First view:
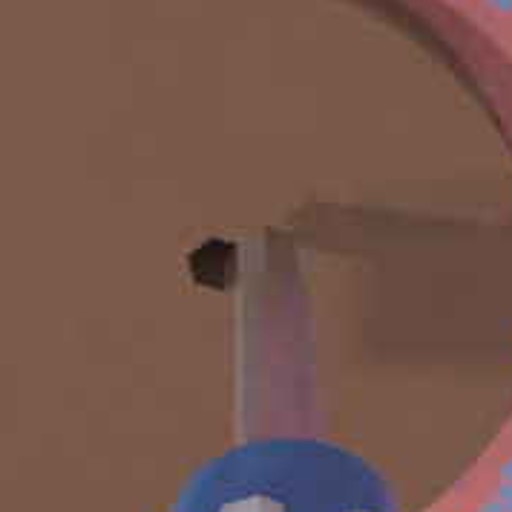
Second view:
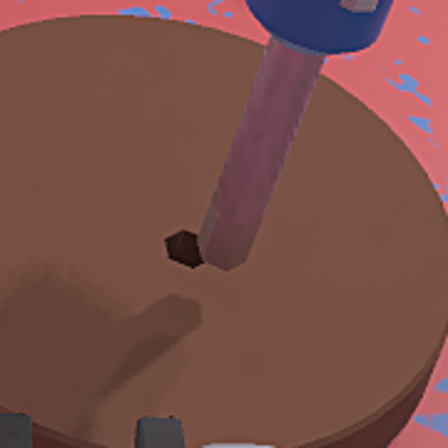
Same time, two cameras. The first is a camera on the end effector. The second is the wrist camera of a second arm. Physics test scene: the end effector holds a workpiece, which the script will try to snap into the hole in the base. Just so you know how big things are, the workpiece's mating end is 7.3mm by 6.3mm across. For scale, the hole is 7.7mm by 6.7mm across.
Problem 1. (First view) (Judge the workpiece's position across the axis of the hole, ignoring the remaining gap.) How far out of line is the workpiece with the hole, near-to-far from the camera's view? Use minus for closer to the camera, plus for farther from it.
-6.5 mm

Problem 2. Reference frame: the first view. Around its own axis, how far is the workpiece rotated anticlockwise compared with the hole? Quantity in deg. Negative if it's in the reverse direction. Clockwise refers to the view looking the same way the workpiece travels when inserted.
1

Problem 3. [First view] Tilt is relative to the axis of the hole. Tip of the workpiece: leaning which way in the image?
Right

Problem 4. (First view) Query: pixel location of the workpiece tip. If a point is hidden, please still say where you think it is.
[269, 252]

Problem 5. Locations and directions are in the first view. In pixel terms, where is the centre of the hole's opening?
[218, 264]

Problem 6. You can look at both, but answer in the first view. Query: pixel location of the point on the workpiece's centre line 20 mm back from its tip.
[274, 353]

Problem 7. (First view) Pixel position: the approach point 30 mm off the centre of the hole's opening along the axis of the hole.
[225, 436]

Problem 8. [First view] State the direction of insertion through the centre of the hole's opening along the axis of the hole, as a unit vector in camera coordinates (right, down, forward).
[-0.06, -0.50, 0.86]

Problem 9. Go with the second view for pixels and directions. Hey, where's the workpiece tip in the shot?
[220, 253]

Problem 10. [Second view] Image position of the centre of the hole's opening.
[188, 248]

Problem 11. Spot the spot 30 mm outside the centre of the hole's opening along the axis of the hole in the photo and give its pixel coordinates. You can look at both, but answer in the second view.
[222, 95]

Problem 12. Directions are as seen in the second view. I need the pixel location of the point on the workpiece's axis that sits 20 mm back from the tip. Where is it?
[258, 150]

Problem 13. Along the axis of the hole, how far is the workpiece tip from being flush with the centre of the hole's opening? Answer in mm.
8.5 mm

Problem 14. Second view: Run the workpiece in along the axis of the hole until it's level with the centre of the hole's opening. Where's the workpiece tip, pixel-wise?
[210, 294]

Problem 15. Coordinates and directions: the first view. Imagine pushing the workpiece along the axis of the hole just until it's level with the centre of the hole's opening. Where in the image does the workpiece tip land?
[265, 213]

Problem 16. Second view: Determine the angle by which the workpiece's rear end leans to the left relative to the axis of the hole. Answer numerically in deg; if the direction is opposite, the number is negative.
-5
